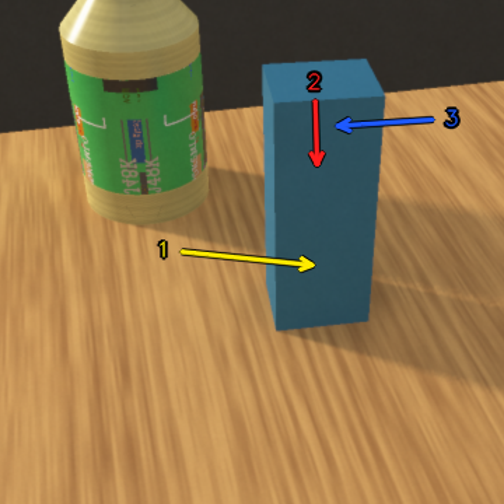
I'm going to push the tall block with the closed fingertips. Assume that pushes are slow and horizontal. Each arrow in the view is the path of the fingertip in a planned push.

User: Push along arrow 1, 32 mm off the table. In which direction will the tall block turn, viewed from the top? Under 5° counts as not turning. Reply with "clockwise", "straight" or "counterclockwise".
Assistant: counterclockwise

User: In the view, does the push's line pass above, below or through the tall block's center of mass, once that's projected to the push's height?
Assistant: Below it

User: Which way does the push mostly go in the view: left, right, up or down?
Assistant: right

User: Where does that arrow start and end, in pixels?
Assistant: From (182, 251) to (312, 265)
